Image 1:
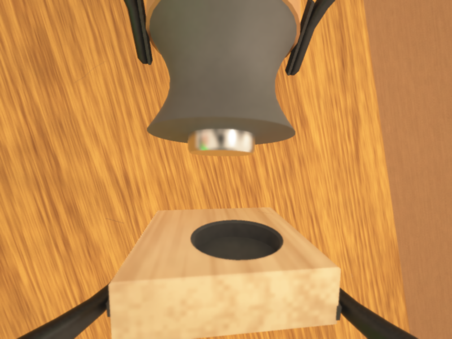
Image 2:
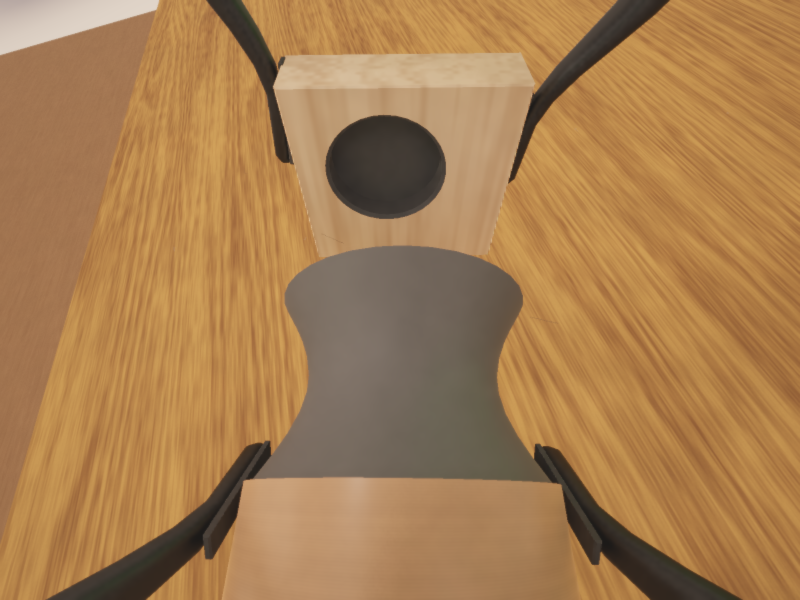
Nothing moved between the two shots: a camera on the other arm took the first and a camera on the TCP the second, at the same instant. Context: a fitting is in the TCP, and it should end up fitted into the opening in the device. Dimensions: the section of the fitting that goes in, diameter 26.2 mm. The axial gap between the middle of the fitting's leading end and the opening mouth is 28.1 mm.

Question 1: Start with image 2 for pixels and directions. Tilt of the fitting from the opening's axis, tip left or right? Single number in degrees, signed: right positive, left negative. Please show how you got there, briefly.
Tip at (403, 288)
50 mm back along its center line: (401, 520)
If it were straight, that would be at (409, 519)
The difference has a component of 7.0 px left
At about 5.56 px/mm, that's 7.0 / 5.56 = 1.3 mm
Its back end leans asin(1.3 / 50) = 1° that way, so its tip points right
Answer: 1

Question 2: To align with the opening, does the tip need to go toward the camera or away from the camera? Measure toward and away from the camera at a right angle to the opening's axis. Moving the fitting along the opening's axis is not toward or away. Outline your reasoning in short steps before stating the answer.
Image 2: tip at (403, 288), opening at (386, 173)
Image 1: tip at (221, 153), opening at (236, 235)
Let g be the gap along the axis, d the offset away from image 2's camera, and s the offset to the right in image 2
s ≈ 4.2 mm
In image 2 it looks 27.1 mm out along the axis: 0.59 g + 0.81 d - 0.03 s = 27.1
In image 1 it looks 30.7 mm out along the axis: 0.91 g + 0.4 d - 0.07 s = 30.7
Solving: g = 28.4 mm, d = 12.9 mm
Answer: toward

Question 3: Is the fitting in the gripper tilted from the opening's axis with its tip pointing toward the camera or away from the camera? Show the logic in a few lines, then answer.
If it were straight, the fitting would be seen about 53° from end-on
It's seen about 61° from end-on
Its back end leans 61 - 53 = 8° away from the camera, so its tip points toward the camera
Answer: toward
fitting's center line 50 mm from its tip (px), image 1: (223, 28)
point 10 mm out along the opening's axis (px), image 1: (236, 207)
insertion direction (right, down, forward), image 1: [-0.01, 0.99, 0.11]
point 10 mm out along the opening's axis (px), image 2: (385, 198)
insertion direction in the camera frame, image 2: [-0.01, -0.81, 0.58]
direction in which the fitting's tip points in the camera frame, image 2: [0.01, -0.88, 0.47]
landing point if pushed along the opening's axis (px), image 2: (401, 212)
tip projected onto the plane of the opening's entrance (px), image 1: (221, 222)
